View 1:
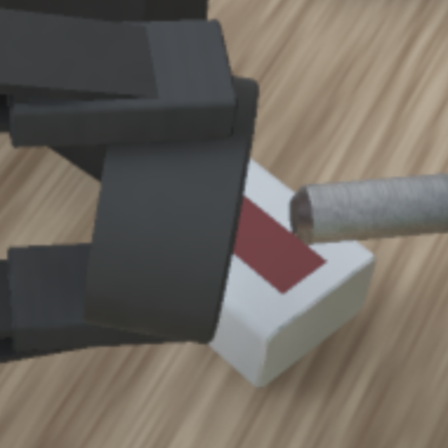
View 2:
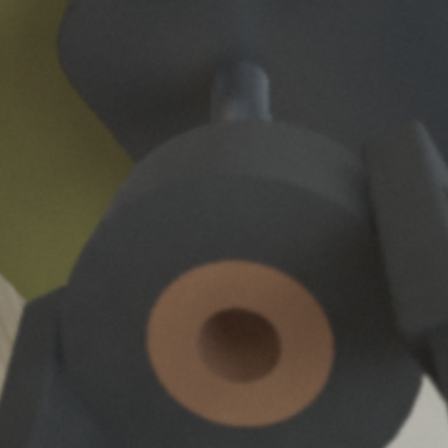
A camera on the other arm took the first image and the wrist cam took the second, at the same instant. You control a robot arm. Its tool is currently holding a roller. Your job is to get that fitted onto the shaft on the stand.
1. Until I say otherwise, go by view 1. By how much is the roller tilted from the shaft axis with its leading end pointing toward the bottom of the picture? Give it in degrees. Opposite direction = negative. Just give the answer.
15

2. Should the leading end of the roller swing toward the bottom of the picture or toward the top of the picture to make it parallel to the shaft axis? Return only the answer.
Up

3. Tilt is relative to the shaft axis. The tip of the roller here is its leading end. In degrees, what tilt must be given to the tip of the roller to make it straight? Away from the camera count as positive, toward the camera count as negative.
+10°

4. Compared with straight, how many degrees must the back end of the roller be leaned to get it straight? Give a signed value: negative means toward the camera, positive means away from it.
-10°

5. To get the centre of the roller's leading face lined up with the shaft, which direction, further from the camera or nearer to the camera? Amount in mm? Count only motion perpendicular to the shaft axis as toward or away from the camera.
Further, 1 mm

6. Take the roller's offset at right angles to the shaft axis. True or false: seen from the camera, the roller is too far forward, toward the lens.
True
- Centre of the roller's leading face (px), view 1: x=235, y=213
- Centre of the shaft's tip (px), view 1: x=293, y=216
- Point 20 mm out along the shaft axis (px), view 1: x=152, y=228
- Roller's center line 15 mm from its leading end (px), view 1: x=128, y=195
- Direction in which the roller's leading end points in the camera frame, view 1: [0.98, 0.17, -0.09]
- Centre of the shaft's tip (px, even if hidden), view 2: x=243, y=225
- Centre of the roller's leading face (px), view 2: x=255, y=266
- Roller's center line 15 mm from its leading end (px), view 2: x=242, y=330
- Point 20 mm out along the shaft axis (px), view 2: x=246, y=344
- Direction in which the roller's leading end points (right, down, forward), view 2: [0.14, -0.29, 0.95]
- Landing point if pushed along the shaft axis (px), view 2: x=253, y=220
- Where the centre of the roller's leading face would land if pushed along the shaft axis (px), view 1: x=294, y=208

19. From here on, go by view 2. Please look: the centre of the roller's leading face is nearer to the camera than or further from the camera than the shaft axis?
Nearer

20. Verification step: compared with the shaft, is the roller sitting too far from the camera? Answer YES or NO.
NO
